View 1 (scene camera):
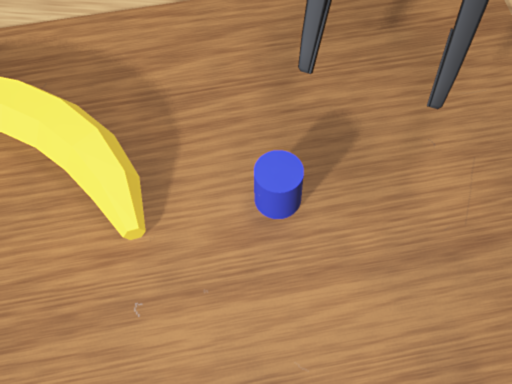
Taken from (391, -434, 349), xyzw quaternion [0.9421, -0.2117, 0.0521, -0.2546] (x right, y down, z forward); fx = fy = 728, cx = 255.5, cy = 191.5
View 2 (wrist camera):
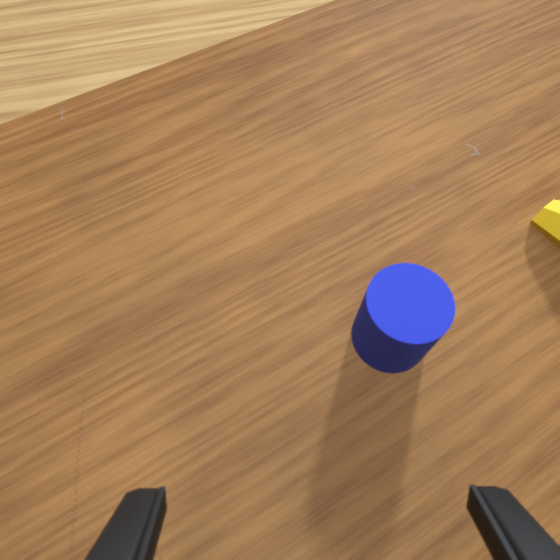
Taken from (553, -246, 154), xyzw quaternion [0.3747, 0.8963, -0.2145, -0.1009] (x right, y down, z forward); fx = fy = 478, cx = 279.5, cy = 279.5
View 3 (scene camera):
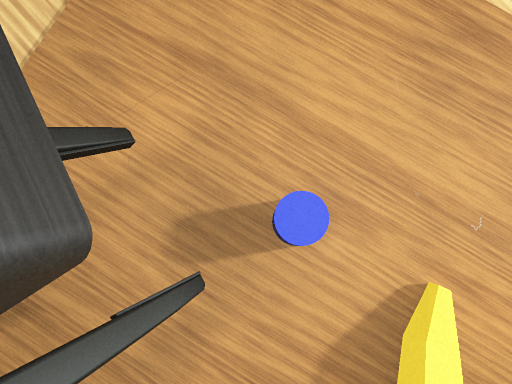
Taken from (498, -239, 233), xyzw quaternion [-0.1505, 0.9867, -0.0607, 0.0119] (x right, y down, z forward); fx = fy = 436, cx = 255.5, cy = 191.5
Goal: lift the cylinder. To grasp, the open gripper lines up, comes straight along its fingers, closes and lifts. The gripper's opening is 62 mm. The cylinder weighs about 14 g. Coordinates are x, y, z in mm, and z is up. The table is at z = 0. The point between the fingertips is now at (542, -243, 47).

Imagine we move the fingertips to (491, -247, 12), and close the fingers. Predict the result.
A finger catches its edge, and pushes it aside.
